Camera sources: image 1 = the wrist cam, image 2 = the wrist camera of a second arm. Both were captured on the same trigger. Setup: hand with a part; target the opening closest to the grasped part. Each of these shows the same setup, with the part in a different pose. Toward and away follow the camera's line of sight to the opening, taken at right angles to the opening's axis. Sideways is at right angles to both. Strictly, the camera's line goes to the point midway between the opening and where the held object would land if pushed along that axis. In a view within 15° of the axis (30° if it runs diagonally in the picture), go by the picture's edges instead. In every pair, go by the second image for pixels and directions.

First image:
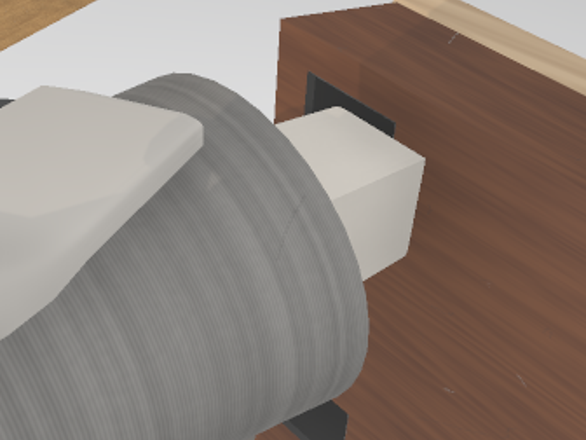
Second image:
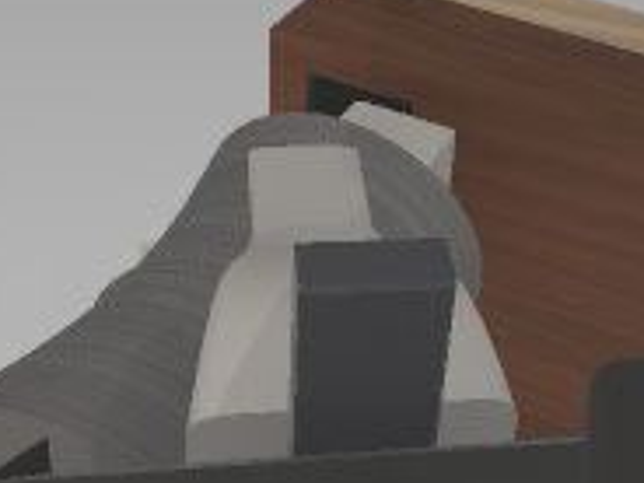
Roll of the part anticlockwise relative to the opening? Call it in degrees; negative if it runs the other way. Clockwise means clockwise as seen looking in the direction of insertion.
0

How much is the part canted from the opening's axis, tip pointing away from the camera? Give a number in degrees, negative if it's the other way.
0

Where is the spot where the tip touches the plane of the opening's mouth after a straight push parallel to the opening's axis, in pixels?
(411, 149)

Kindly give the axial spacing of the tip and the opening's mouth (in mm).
3 mm

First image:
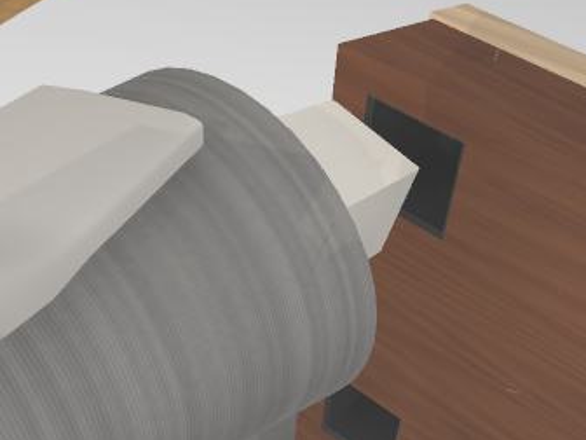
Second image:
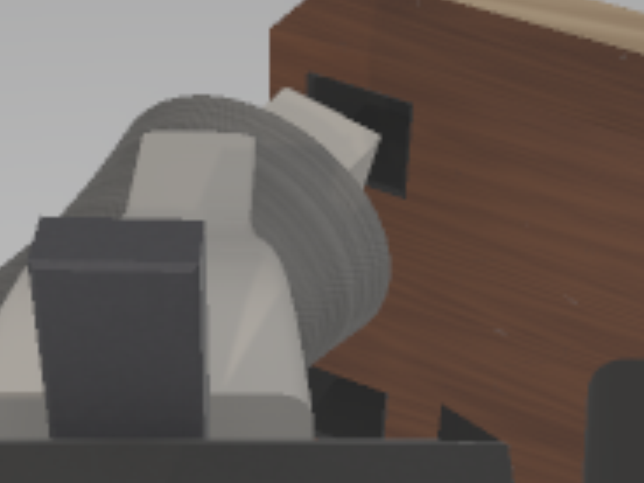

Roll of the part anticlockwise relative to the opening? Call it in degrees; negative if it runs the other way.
-12

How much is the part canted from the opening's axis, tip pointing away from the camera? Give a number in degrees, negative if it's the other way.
+2

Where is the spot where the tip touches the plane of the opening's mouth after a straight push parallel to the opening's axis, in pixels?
(347, 124)

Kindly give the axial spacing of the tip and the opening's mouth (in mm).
9 mm

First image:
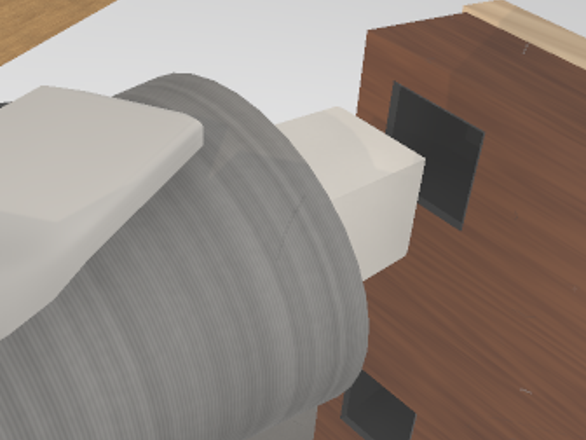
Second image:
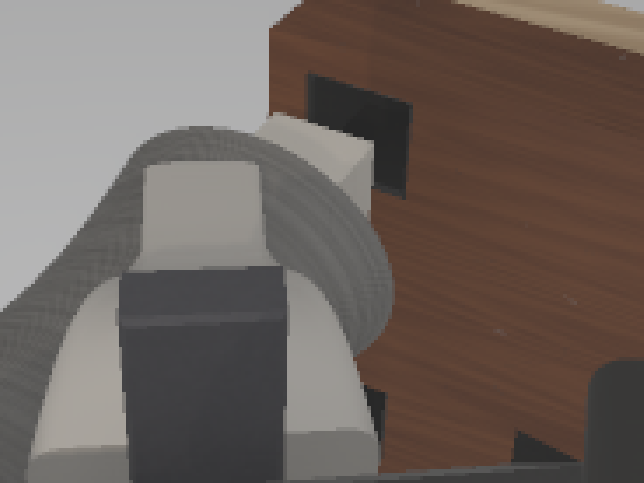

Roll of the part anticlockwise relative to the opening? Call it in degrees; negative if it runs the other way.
0

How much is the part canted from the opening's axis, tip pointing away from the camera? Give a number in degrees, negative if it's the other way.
0

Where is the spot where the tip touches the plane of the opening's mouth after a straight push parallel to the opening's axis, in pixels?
(357, 136)

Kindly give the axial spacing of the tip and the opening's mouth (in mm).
11 mm

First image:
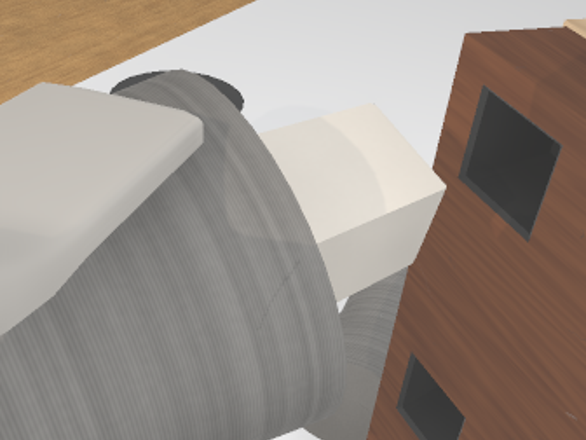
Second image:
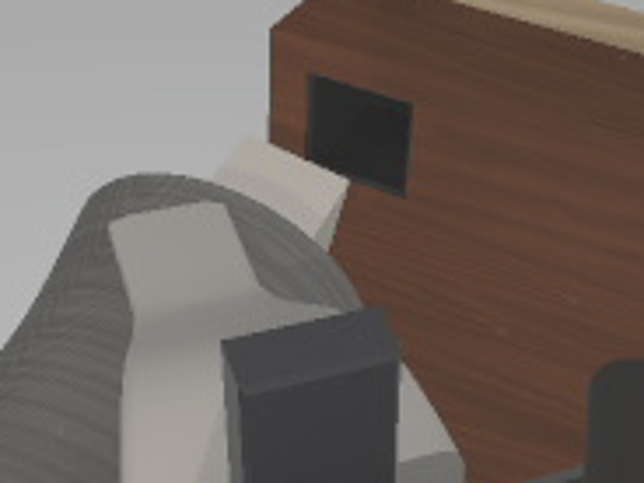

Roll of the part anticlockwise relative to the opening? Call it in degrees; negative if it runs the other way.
-12

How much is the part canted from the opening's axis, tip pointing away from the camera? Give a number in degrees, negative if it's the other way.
-2

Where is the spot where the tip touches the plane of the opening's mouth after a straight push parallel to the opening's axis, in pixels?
(346, 133)

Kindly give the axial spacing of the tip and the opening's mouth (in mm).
19 mm
